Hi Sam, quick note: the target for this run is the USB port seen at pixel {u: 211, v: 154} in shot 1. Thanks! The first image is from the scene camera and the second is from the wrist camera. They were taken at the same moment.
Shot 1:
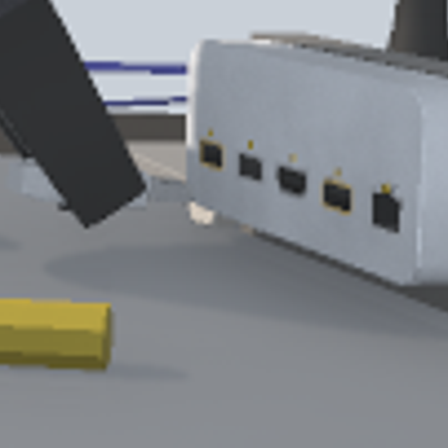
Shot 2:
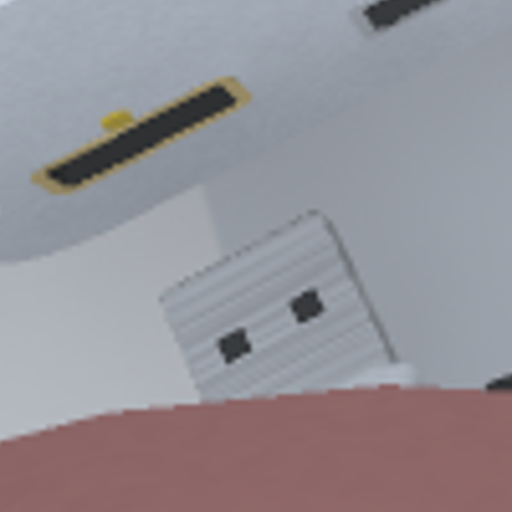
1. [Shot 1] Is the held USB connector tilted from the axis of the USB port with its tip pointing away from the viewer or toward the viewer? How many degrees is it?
3° away
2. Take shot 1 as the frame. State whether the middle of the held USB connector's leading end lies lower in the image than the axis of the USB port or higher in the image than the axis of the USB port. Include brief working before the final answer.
Tip at [182, 190], USB port at [211, 154]
Gap along the axis ≈ 7.9 mm
Pushed straight in, it lands at [212, 189]
Its miss has a component of 35.2 px toward the bottom of the picture
Scale that way ≈ 4.07 px/mm
Offset = 35.2 / 4.07 = 8.6 mm
=> lower
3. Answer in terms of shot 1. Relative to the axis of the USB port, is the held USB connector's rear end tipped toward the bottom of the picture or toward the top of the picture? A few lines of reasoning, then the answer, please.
Tip at [182, 190]
30 mm back along its center line: [68, 182]
If it were straight, that would be at [66, 194]
The difference has a component of 12.4 px toward the top of the picture
At about 4.16 px/mm, that's 12.4 / 4.16 = 3.0 mm
Its rear end leans asin(3.0 / 30) = 6° that way, so its tip points toward the bottom of the picture
=> up
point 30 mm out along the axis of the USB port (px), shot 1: [96, 157]
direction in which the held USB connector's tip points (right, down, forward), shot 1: [0.94, 0.06, 0.35]
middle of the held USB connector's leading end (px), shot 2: [246, 259]
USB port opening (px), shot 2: [142, 137]
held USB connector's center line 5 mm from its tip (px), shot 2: [276, 325]
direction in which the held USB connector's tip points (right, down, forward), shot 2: [-0.42, -0.78, 0.46]
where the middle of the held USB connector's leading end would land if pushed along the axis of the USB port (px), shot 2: [202, 155]
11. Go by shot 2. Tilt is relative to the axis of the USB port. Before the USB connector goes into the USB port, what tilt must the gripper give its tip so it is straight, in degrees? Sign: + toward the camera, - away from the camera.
+6°
